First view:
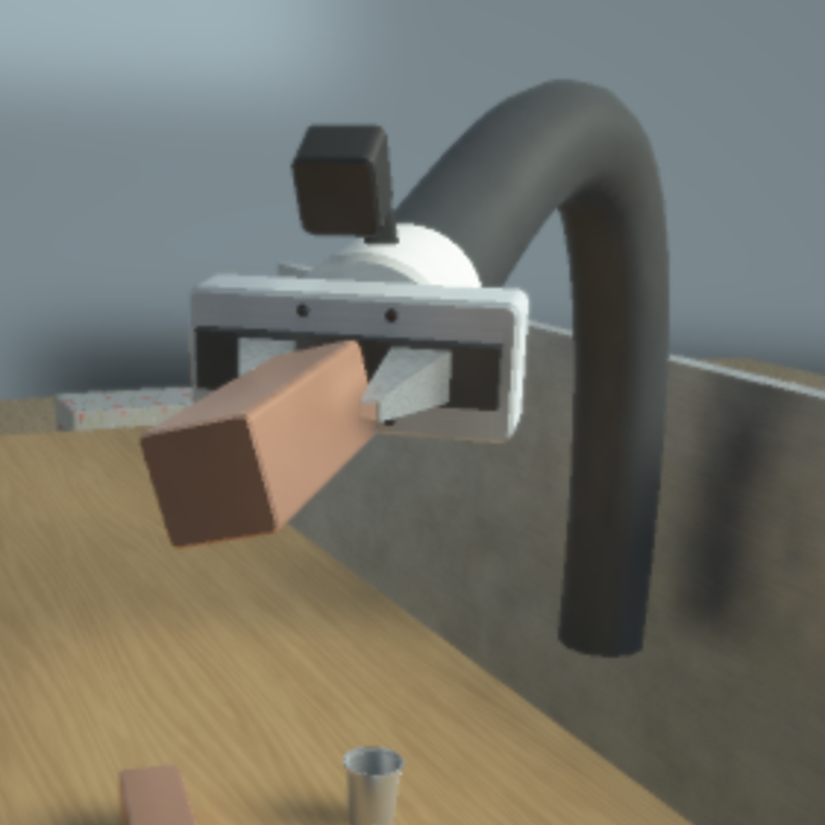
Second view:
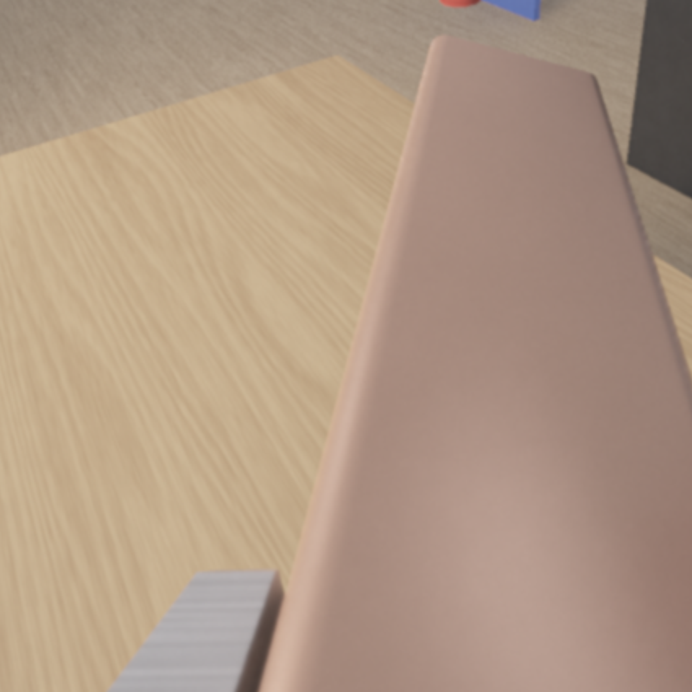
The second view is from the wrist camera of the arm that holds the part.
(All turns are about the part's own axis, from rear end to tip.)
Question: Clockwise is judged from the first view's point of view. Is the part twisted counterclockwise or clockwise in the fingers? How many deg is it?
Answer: Counterclockwise, 15 degrees
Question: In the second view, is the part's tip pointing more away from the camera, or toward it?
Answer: Away
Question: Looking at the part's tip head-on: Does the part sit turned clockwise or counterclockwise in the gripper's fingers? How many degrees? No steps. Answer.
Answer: Counterclockwise, 15 degrees
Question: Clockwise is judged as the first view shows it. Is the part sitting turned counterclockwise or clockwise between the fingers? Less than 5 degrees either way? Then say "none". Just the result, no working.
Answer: Counterclockwise
